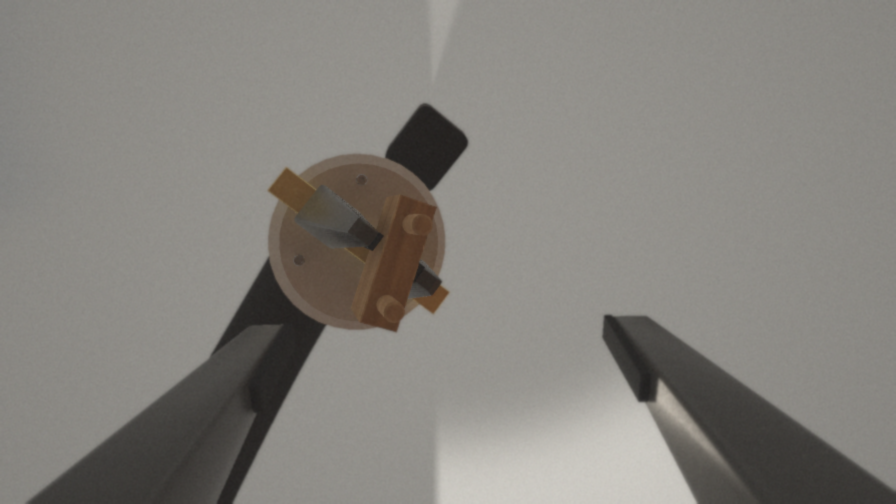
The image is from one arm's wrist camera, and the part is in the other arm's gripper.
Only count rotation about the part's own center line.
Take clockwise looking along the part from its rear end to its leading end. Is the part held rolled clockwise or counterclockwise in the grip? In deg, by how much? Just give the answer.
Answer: 20 degrees clockwise

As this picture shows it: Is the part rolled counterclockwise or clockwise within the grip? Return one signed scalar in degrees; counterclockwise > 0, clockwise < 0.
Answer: 20

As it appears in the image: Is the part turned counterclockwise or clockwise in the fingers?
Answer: Counterclockwise

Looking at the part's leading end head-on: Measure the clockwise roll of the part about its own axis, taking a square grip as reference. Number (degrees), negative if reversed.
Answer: -20
